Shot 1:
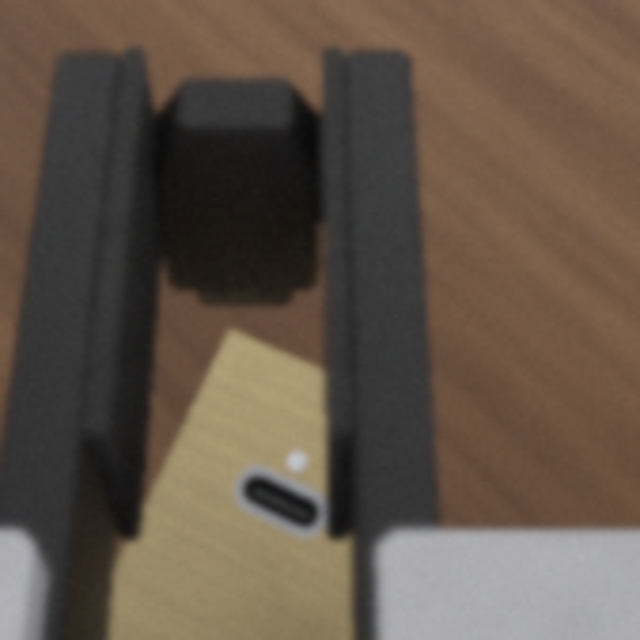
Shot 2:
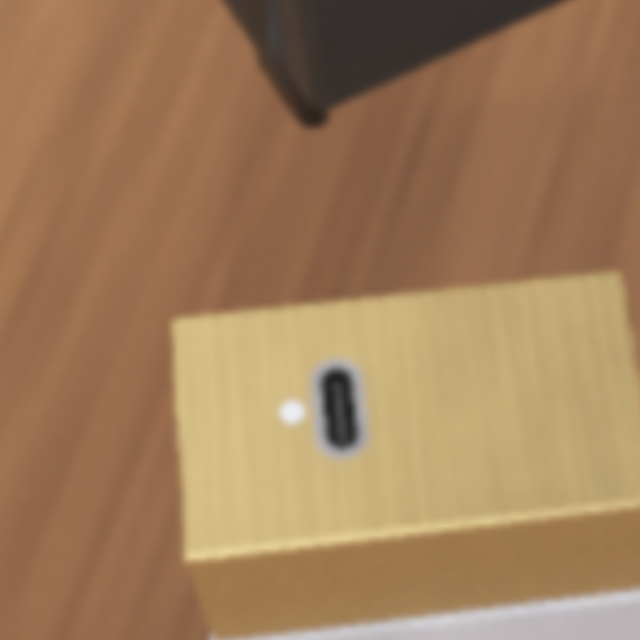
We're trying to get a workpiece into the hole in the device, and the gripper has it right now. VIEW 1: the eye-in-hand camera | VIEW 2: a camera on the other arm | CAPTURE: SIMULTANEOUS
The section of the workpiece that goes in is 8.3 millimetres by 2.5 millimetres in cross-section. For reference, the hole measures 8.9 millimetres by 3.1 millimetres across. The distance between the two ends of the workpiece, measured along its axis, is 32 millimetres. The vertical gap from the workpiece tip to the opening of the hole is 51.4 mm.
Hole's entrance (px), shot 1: (280, 501)
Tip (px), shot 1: (245, 293)
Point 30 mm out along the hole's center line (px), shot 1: (273, 394)
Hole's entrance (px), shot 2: (339, 408)
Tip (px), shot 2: (293, 89)
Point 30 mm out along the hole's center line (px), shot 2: (309, 233)
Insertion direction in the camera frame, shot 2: [-0.05, 0.47, 0.88]
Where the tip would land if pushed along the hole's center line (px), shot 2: (348, 423)
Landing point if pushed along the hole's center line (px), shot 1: (264, 500)
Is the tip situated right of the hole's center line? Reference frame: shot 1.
No
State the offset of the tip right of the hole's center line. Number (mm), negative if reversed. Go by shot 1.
-2
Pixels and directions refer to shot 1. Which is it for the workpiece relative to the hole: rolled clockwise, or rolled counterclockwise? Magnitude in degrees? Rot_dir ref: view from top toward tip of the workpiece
Counterclockwise, 24 degrees
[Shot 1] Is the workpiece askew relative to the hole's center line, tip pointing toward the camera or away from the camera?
Away
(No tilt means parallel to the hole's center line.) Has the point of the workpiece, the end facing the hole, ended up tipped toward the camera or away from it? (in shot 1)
Away from it
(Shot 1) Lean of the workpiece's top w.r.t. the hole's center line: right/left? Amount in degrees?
Right, 1 degree
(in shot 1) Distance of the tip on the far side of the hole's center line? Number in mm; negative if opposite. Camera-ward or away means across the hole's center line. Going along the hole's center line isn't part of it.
0
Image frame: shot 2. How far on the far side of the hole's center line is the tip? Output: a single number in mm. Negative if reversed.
-2
